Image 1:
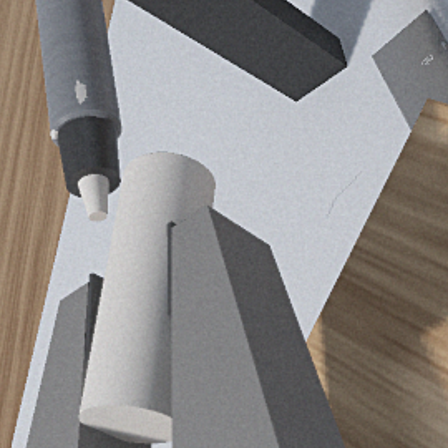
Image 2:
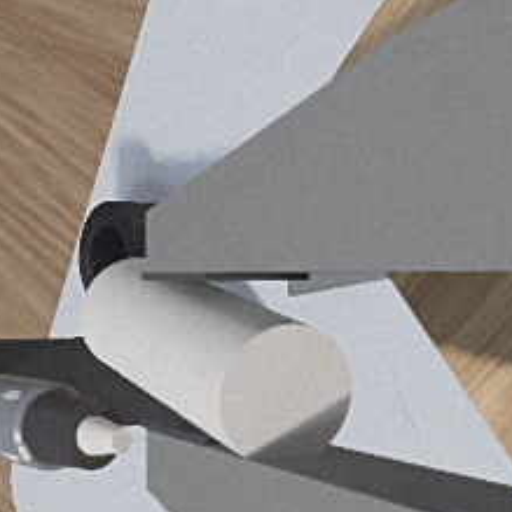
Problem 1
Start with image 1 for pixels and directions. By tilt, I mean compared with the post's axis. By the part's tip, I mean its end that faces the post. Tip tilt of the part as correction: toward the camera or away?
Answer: As correction, the tip should be tilted 3° toward the camera.
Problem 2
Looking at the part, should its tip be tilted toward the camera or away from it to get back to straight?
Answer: toward
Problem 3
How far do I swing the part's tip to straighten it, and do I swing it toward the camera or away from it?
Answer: 3°, toward the camera
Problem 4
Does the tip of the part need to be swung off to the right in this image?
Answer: No.
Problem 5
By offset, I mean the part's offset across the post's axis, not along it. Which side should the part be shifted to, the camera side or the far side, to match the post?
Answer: The far side, 10.7 mm.
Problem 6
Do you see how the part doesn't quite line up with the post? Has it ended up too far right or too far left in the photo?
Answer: It's ended up too far right.
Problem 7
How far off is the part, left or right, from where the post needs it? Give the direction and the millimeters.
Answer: 12.1 mm right
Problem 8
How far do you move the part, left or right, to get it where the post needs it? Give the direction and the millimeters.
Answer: 12.1 mm left
